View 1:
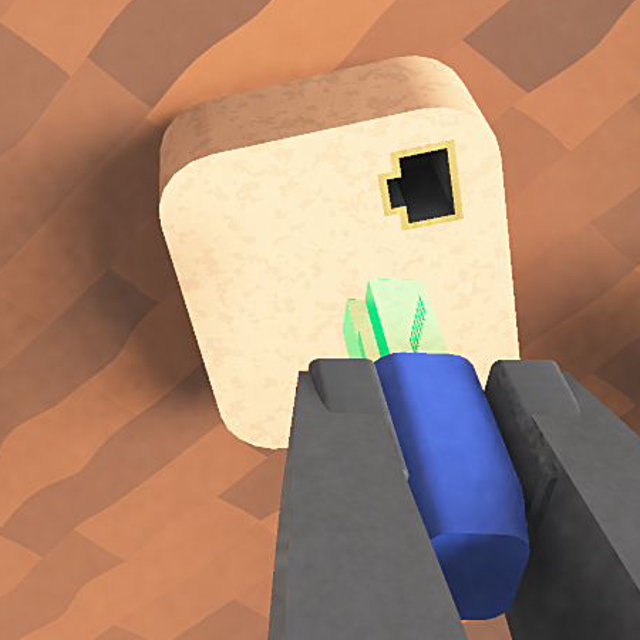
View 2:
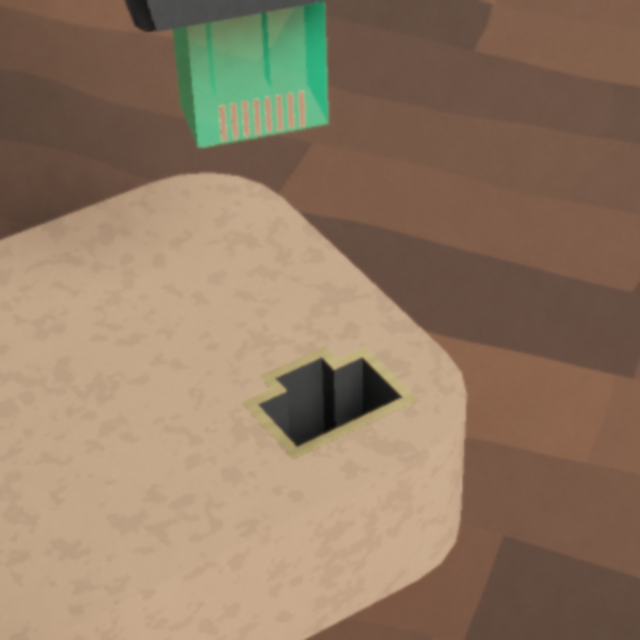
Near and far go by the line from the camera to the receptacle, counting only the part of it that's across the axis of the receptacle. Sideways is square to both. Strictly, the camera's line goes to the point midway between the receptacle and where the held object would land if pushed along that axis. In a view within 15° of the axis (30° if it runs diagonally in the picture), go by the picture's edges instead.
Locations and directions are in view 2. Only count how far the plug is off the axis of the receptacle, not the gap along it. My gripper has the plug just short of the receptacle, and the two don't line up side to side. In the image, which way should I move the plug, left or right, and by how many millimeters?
Right, 6 mm
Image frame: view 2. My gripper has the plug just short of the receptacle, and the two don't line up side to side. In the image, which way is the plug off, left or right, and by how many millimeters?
Left, 6 mm
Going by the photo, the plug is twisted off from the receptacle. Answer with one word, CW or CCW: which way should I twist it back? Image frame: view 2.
CCW
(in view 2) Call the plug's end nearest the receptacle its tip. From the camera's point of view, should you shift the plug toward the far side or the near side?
The near side
